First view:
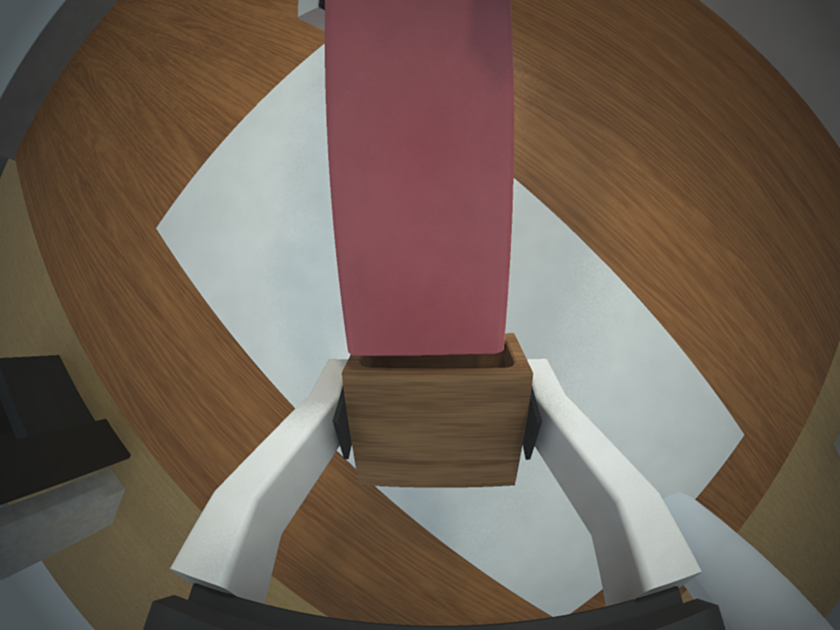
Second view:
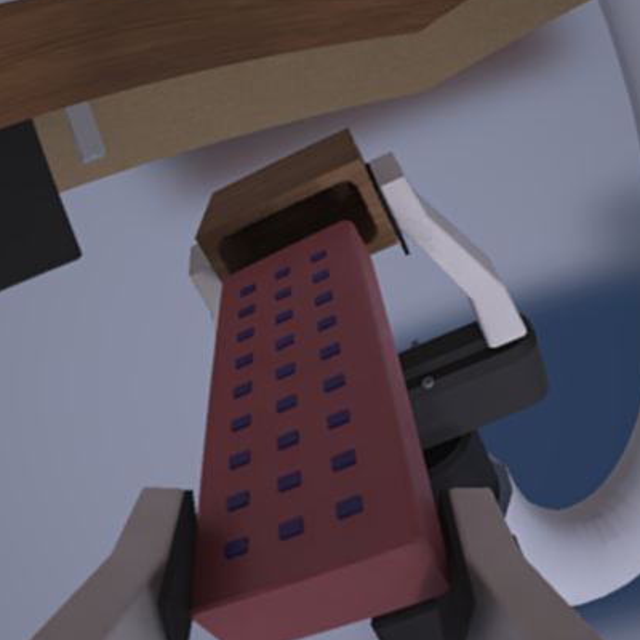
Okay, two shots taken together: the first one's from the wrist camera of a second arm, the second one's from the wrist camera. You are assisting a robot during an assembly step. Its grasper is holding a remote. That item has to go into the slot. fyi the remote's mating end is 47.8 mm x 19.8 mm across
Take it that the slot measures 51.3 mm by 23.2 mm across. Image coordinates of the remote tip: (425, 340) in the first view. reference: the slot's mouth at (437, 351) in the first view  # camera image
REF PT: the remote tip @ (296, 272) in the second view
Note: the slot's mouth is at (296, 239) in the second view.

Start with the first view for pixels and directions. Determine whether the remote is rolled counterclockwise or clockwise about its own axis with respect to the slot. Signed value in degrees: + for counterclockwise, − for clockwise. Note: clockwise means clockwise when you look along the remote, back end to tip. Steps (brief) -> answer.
Across its tip, its midline runs from (354, 341) to (497, 338)
Matched to the slot, that would run from (354, 340) to (497, 339)
So it's rolled about 1° counterclockwise
=> 1

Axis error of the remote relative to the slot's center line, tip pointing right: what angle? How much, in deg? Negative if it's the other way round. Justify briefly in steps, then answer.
Tip at (425, 340)
50 mm back along its center line: (421, 179)
If it were straight, that would be at (423, 179)
The difference has a component of 1.8 px left
At about 3.57 px/mm, that's 1.8 / 3.57 = 0.5 mm
Its back end leans asin(0.5 / 50) = 1° that way, so its tip points right
=> 1

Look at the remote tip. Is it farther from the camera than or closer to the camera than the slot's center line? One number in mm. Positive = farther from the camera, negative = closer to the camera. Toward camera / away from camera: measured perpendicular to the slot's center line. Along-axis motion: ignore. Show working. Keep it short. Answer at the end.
The first view: tip at (425, 340), slot at (437, 351)
The second view: tip at (296, 272), slot at (296, 239)
Let g be the gap along the axis, d the offset away from the first view's camera, and s the offset to the right in the first view
s ≈ -3.9 mm
In the first view it looks 3.6 mm out along the axis: 0.9 g + 0.44 d + 0.01 s = 3.6
In the second view it looks 10.6 mm out along the axis: 0.36 g - 0.82 d - 0.44 s = 10.6
Solving: g = 7.7 mm, d = -7.5 mm
=> -7.5

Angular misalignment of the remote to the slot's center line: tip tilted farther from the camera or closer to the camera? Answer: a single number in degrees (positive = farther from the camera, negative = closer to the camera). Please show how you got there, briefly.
If it were straight, the remote would be seen about 66° from end-on
It's seen about 61° from end-on
Its back end leans 66 - 61 = 5° closer to the camera, so its tip points farther from the camera
=> 5

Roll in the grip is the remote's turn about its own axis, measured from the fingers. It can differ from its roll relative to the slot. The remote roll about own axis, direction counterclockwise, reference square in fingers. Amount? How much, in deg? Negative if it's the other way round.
27
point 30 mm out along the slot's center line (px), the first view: (437, 266)
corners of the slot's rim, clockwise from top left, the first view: (370, 337), (504, 337), (516, 366), (358, 366)
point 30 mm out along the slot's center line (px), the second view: (296, 276)
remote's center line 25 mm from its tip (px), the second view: (299, 312)
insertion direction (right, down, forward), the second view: [-0.03, -0.56, 0.83]
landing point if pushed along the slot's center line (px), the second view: (296, 262)
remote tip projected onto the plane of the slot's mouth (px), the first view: (426, 361)
